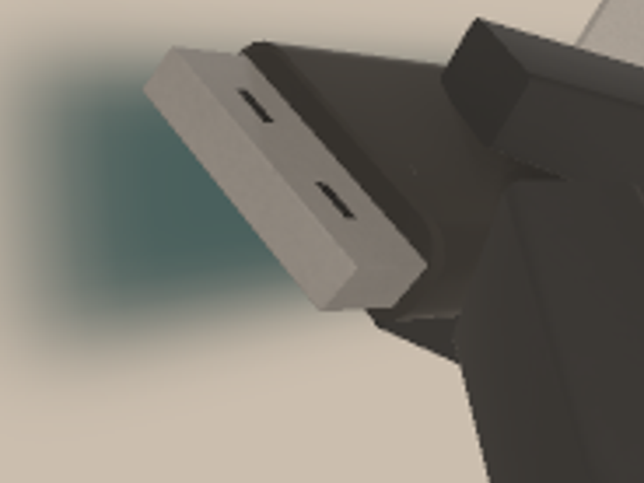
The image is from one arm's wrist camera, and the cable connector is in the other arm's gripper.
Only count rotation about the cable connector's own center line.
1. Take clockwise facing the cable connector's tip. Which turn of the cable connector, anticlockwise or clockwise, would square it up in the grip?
anticlockwise
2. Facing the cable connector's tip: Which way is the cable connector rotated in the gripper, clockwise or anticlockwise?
clockwise
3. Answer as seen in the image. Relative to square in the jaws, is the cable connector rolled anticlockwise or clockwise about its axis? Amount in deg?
clockwise, 10°
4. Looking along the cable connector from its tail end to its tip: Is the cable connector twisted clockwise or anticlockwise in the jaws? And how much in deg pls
anticlockwise, 10°
